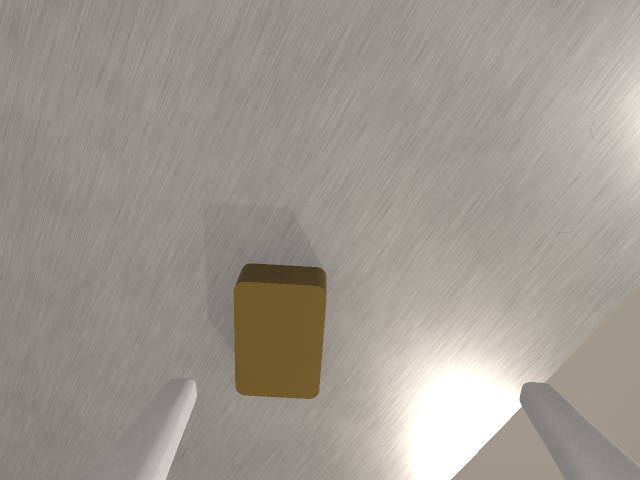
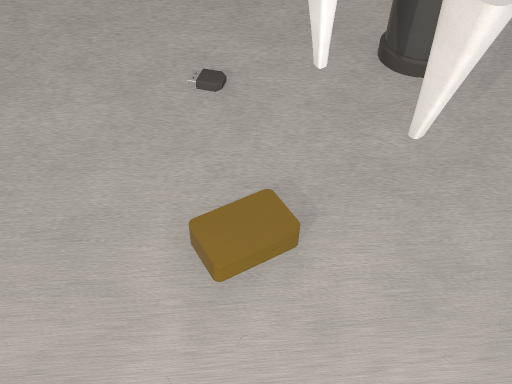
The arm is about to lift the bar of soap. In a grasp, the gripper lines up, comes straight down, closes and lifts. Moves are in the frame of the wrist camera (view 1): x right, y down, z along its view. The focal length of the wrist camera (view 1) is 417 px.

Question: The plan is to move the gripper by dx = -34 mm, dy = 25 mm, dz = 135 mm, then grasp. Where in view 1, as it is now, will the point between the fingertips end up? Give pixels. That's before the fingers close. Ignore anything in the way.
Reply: (277, 350)

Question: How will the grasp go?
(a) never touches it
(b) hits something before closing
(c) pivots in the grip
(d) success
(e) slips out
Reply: d
